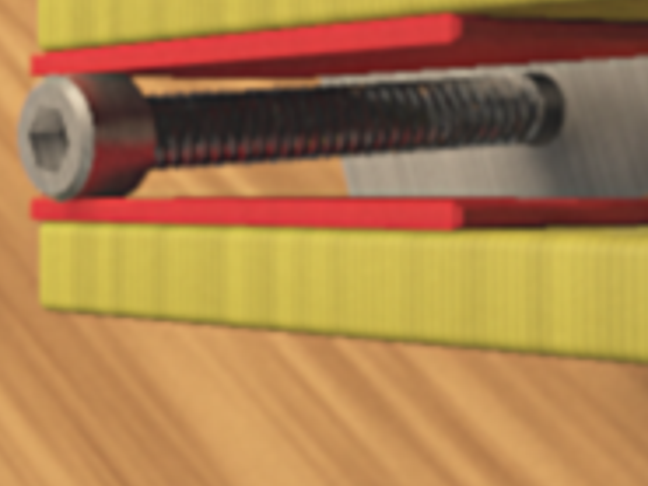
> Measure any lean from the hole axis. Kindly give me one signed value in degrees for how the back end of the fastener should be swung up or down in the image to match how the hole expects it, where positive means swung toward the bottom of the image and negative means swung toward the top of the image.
-2°
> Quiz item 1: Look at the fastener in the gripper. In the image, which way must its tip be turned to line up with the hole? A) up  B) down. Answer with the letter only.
B
